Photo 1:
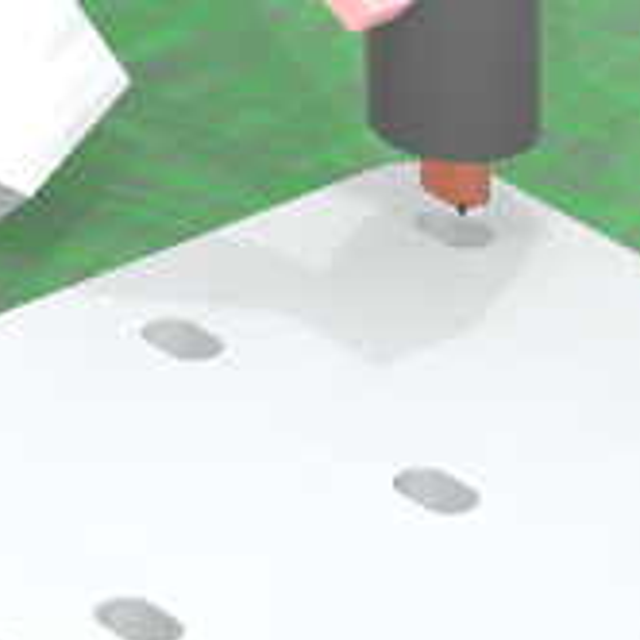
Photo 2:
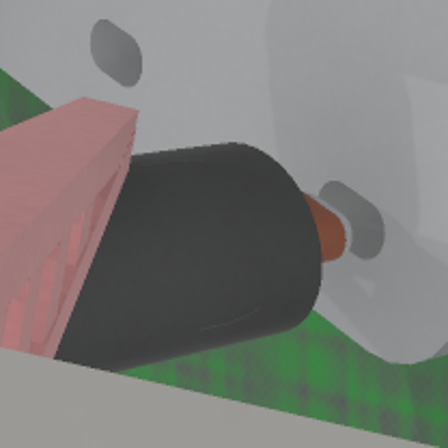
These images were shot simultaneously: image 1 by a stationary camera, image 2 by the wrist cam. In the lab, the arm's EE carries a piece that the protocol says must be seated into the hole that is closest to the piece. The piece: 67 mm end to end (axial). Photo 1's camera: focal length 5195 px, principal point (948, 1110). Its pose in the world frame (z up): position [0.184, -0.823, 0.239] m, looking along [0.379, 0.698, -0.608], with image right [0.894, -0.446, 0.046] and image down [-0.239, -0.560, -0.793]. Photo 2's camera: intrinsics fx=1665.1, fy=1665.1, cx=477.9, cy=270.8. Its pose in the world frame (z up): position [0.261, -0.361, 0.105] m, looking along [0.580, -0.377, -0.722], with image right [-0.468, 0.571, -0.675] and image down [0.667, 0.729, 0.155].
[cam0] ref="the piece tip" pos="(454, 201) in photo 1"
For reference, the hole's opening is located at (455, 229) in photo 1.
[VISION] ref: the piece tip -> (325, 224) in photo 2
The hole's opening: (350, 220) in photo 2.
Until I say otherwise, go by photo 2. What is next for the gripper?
It's lined up and straight, so push it straight in.
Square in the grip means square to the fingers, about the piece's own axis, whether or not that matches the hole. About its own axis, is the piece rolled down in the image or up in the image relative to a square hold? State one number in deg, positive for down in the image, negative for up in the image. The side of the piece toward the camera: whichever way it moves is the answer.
0
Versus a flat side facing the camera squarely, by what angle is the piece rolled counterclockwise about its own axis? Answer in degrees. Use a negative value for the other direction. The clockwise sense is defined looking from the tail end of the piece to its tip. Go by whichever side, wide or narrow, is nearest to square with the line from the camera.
-35
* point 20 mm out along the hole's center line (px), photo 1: (452, 29)
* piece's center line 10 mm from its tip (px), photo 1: (453, 102)
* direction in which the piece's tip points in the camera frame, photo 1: [-0.05, 0.79, 0.61]
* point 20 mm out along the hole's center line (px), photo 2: (156, 255)
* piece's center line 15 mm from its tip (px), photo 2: (179, 251)
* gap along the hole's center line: 3 mm
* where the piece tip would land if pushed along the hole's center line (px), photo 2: (350, 220)
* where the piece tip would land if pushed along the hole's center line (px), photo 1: (455, 229)
